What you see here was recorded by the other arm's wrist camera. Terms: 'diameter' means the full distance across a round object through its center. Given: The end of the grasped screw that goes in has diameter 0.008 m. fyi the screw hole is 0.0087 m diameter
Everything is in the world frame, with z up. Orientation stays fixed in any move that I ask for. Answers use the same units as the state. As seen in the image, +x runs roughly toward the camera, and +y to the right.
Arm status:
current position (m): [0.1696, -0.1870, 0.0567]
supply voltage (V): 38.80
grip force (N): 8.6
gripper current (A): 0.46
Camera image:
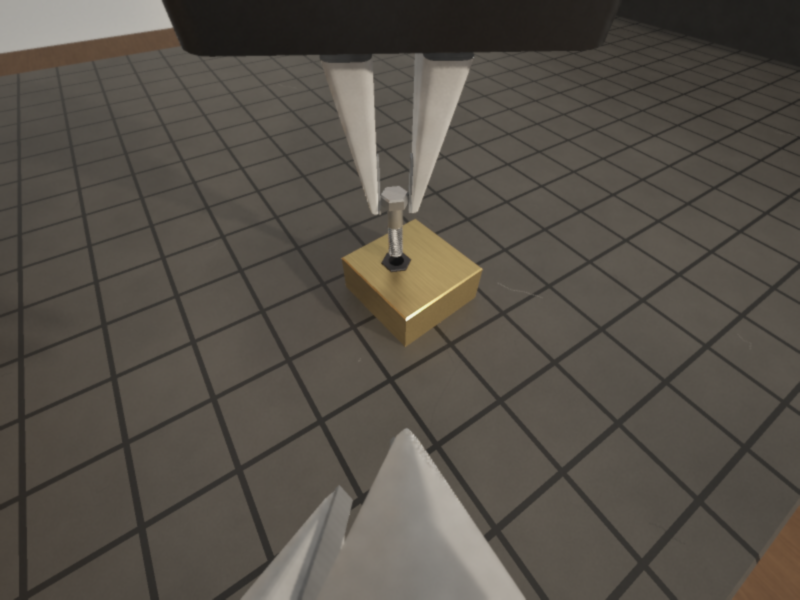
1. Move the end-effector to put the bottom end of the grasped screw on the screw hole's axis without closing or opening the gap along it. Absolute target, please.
[0.1729, -0.1863, 0.0567]
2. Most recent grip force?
8.6 N
